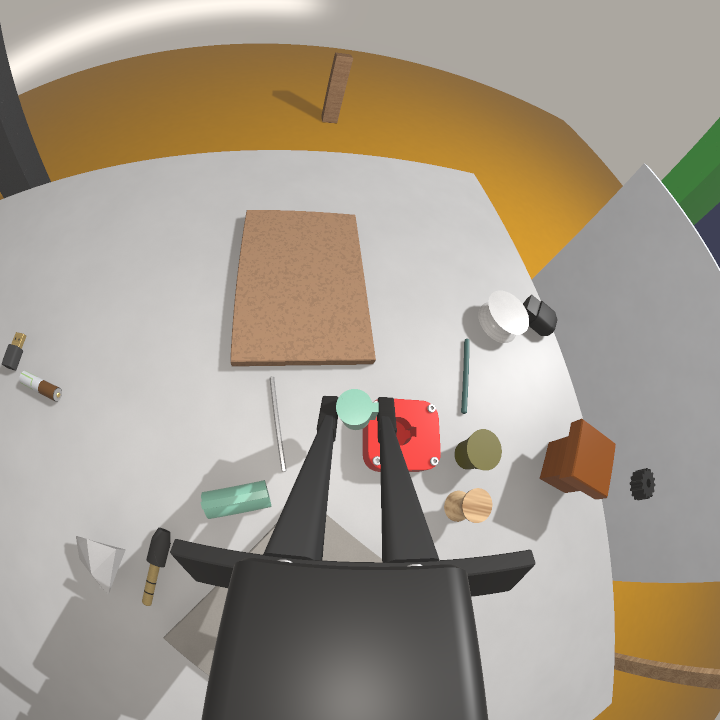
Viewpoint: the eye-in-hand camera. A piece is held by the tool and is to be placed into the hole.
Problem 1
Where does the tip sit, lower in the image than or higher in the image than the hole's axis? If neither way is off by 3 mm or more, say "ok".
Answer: Higher
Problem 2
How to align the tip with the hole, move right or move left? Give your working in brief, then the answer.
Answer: Tip at (355, 415), hole at (398, 431)
Gap along the axis ≈ 17.1 mm
Pushed straight in, it lands at (350, 422)
Its miss has a component of 48.9 px left
Scale that way ≈ 1.57 px/mm
Offset = 48.9 / 1.57 = 31.1 mm
Answer: Right
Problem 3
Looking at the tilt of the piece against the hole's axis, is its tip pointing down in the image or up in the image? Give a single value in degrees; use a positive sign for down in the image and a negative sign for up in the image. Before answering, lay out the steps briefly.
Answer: Tip at (355, 415)
30 mm back along its center line: (354, 409)
If it were straight, that would be at (369, 400)
The difference has a component of 9.1 px down in the image
At about 2.02 px/mm, that's 9.1 / 2.02 = 4.5 mm
Its rear end leans asin(4.5 / 30) = 9° that way, so its tip points up in the image
Answer: -9
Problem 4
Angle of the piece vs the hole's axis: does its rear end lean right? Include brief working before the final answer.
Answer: Tip at (355, 415)
30 mm back along its center line: (354, 409)
If it were straight, that would be at (369, 400)
The difference has a component of 14.0 px left
At about 2.06 px/mm, that's 14.0 / 2.06 = 6.8 mm
Its rear end leans asin(6.8 / 30) = 13° that way, so its tip points right
Answer: No
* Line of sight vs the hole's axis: 23°
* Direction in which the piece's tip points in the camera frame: [-0.01, 0.26, 0.97]
